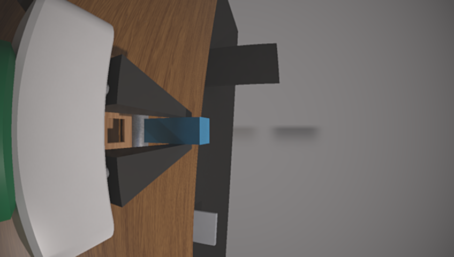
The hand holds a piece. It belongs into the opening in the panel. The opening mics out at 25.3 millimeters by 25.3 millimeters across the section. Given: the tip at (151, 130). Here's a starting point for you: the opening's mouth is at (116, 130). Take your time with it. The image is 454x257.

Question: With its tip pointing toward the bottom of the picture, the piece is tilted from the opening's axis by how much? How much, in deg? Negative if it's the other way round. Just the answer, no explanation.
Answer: -0.2

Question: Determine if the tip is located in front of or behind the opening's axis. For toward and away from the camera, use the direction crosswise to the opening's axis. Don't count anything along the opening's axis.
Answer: Behind

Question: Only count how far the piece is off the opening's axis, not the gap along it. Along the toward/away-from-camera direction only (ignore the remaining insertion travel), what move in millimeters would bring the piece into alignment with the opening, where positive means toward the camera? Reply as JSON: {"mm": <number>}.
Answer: {"mm": 13}

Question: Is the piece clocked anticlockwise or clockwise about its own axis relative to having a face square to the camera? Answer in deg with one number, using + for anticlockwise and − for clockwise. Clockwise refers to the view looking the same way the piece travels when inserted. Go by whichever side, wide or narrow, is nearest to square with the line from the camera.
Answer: 0.1
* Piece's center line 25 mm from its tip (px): (171, 130)
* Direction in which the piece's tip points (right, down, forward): [-0.97, 0.00, 0.24]
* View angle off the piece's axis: 51.7°
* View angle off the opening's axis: 41.0°
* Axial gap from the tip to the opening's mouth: 39 mm
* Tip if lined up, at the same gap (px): (142, 130)
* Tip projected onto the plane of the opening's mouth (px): (124, 130)
